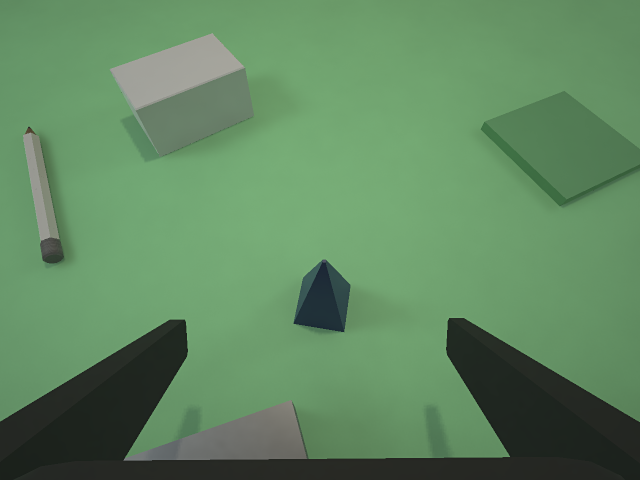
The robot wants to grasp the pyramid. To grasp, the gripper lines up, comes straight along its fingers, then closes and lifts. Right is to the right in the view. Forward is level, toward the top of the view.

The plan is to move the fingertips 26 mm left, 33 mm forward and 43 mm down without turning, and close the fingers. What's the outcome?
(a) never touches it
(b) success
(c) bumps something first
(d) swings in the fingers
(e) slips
b

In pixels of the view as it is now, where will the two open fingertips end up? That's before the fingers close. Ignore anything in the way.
[175, 297] and [363, 296]

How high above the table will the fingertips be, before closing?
16 mm

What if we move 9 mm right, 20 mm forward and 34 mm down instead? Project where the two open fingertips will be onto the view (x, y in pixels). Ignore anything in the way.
[233, 316] and [435, 315]

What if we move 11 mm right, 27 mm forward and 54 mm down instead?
[247, 316] and [428, 315]

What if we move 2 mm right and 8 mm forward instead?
[196, 316] and [448, 315]

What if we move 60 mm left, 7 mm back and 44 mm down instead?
[87, 375] and [297, 374]

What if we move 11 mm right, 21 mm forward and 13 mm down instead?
[228, 298] and [453, 297]

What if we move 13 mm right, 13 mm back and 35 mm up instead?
[186, 349] and [538, 347]
